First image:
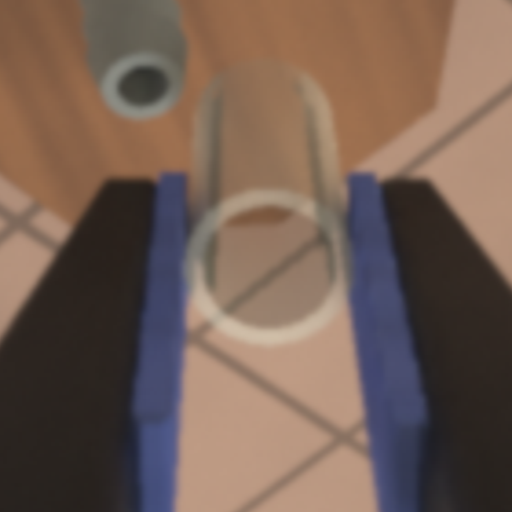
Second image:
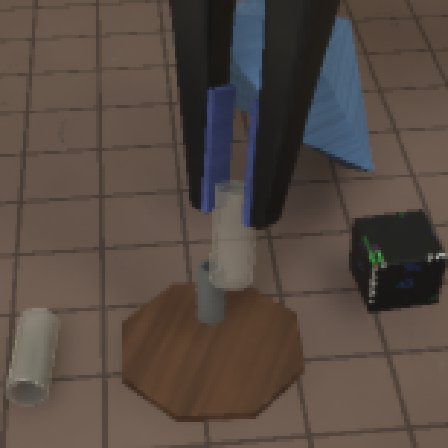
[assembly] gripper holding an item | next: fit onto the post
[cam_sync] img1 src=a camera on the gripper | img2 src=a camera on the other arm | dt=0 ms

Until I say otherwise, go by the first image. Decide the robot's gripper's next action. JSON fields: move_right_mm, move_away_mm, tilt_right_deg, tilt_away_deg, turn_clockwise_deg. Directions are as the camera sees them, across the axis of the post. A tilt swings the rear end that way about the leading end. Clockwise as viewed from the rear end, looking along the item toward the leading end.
{"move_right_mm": -9.2, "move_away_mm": -5.0, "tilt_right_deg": 5, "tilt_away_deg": 19, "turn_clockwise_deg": 0}
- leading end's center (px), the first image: (262, 122)
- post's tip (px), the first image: (143, 86)
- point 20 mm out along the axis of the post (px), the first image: (172, 253)
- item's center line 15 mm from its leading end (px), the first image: (266, 195)
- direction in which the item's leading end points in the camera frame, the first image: [0.00, -0.23, 0.97]
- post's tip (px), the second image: (210, 266)
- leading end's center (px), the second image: (231, 282)
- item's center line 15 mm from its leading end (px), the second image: (234, 230)
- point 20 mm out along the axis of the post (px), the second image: (209, 211)
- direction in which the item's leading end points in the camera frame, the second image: [-0.06, 0.91, 0.41]
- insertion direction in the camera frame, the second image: [0.01, 0.72, 0.70]
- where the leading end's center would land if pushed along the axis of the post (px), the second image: (231, 287)
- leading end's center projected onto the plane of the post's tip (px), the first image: (258, 107)
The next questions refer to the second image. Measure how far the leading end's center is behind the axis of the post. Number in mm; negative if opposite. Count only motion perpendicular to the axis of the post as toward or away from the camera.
-8.8
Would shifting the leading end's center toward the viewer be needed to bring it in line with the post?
no
